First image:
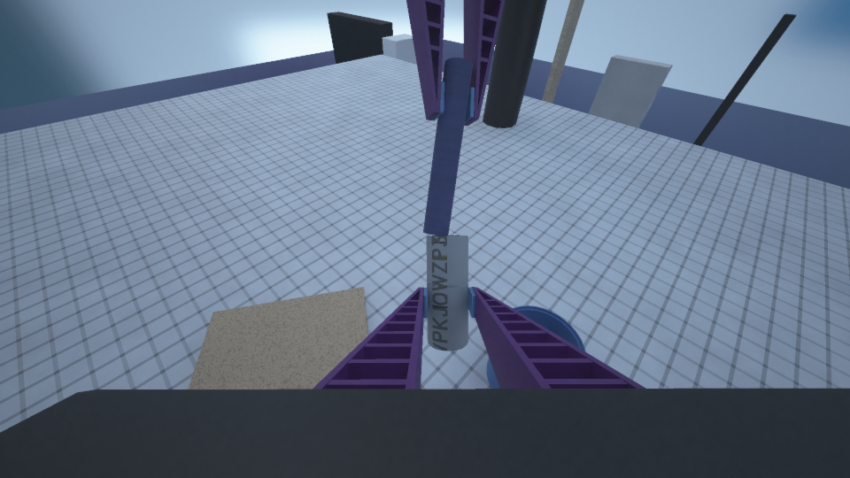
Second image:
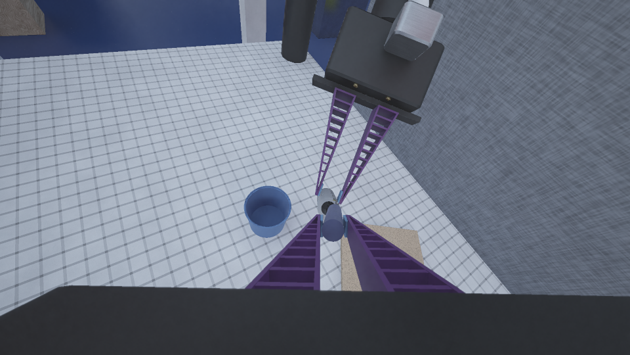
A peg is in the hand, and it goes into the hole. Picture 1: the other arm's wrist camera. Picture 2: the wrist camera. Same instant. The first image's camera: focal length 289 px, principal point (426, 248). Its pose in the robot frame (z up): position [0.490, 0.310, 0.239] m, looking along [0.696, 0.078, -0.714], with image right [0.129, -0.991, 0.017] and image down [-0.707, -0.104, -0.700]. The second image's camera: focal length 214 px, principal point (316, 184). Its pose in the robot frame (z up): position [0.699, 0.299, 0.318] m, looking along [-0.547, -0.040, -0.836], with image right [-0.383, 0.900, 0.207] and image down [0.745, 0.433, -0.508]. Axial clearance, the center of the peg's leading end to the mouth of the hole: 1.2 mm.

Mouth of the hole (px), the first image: (447, 236)
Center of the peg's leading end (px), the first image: (435, 233)
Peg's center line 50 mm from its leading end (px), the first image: (449, 132)
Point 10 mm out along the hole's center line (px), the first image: (447, 216)
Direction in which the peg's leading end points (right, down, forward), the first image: [-0.13, 0.98, 0.16]
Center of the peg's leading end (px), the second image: (334, 210)
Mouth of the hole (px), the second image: (328, 208)
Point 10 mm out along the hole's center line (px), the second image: (329, 211)
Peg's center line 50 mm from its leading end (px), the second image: (333, 220)
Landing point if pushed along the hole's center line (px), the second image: (334, 210)
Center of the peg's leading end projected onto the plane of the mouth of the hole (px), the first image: (435, 236)
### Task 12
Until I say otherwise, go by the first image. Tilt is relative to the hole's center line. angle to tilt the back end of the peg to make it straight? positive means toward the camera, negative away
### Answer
-4.6°
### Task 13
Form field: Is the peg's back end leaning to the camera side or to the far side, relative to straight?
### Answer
The back end leans 4.6° to the camera side.
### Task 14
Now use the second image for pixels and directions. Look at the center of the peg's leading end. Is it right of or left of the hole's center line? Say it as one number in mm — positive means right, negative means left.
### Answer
4.8
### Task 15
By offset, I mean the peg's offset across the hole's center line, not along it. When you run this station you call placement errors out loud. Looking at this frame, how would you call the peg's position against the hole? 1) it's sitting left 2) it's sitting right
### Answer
2
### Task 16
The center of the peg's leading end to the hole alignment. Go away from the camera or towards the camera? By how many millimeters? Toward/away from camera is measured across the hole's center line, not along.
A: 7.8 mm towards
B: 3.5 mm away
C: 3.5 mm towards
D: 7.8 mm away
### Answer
C
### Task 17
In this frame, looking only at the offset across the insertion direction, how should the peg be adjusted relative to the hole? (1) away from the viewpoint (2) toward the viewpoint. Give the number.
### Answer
2
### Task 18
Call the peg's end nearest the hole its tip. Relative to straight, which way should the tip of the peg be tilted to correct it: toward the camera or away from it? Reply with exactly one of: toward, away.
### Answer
toward
